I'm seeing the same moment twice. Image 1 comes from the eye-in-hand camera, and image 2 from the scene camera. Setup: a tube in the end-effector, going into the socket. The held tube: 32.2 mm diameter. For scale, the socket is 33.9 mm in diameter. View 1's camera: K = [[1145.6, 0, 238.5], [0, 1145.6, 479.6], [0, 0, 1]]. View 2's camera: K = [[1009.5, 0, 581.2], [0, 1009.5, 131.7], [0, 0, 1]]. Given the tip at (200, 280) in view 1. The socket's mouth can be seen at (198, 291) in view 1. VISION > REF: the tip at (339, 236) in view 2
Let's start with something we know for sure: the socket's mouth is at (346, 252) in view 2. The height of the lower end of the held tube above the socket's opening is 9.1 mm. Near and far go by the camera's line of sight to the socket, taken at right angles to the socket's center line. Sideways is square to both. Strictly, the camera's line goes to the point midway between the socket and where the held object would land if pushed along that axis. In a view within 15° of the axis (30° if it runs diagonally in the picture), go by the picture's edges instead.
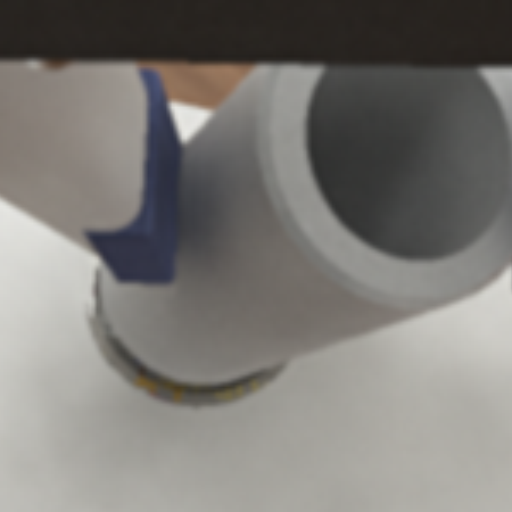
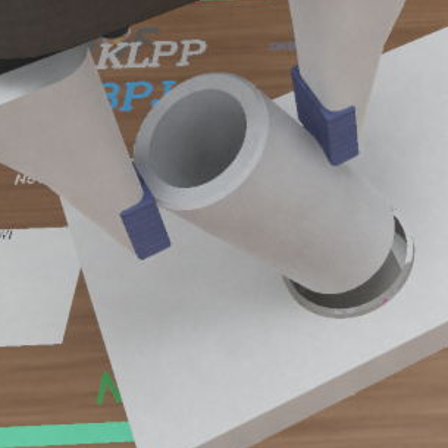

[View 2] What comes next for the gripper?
Tilt the tube's tail end 16° to the right, pivoting on its tip. Then push it straight in.
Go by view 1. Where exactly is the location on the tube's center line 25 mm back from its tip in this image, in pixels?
(257, 244)
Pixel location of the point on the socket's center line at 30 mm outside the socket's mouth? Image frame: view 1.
(207, 239)
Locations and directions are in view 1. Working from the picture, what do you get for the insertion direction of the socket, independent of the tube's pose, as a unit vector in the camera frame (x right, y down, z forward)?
[-0.07, 0.07, 0.99]
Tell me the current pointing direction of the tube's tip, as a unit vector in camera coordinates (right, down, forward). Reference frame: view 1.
[-0.34, 0.03, 0.94]
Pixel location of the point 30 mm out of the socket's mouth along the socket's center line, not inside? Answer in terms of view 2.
(323, 200)
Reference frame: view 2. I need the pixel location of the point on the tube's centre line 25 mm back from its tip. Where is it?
(295, 205)
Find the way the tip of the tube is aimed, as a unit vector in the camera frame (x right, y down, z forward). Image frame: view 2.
[0.23, 0.40, 0.89]
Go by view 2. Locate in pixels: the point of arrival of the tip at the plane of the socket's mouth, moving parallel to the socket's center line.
(346, 251)
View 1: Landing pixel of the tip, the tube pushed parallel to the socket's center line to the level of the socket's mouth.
(198, 294)
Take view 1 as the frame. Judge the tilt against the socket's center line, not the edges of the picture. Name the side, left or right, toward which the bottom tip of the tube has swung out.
left
